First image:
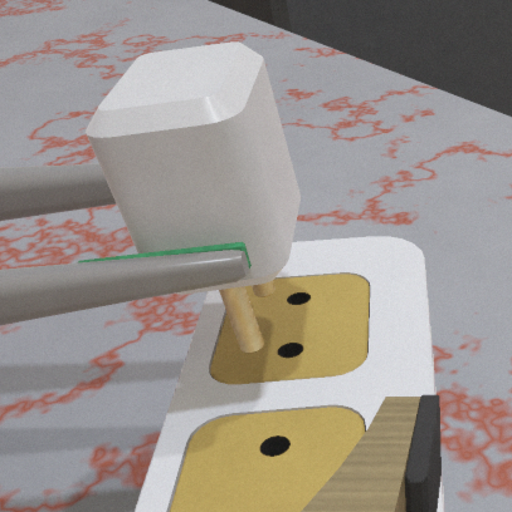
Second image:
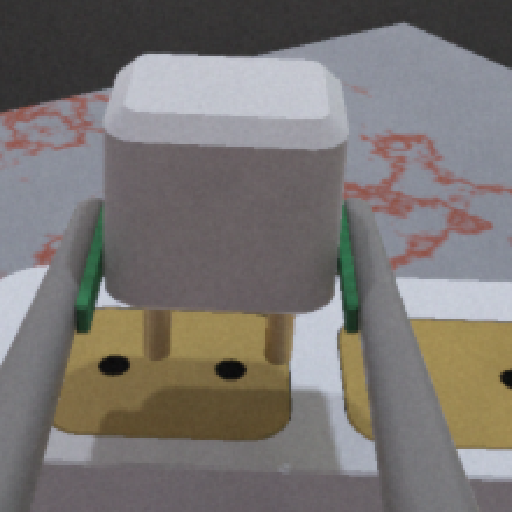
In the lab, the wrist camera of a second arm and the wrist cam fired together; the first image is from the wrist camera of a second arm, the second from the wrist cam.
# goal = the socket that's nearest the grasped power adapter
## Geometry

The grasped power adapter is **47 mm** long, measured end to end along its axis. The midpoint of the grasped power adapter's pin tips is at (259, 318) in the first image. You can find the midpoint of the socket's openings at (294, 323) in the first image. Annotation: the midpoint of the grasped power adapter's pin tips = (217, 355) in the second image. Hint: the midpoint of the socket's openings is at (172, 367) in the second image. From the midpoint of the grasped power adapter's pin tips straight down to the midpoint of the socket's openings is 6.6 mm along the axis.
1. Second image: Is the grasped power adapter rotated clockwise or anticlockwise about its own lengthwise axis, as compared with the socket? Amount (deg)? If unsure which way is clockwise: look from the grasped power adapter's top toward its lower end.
0°
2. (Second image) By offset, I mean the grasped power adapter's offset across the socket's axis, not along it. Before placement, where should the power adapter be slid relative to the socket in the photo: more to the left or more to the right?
It should be slid more to the left.
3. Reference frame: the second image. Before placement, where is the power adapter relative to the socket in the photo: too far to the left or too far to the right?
It's too far to the right.
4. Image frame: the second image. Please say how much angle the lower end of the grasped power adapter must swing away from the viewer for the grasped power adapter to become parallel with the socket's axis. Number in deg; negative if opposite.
-4
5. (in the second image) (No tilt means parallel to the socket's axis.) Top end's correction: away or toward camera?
away
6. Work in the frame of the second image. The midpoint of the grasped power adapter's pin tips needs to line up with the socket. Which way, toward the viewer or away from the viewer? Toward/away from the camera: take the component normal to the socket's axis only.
Away
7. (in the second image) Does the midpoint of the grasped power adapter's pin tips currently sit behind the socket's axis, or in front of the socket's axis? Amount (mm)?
5 mm in front
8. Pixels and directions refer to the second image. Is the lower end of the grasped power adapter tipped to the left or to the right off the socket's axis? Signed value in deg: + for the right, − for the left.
0
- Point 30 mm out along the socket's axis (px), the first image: (265, 189)
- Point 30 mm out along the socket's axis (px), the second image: (176, 203)
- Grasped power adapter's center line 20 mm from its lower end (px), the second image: (222, 248)
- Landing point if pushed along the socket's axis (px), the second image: (216, 390)
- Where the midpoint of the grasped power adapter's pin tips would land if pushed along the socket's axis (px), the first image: (266, 345)
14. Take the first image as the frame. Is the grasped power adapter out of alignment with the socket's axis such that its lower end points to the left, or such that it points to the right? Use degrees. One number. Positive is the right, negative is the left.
4
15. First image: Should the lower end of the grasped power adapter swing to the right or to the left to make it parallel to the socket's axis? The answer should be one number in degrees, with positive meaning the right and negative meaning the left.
-4
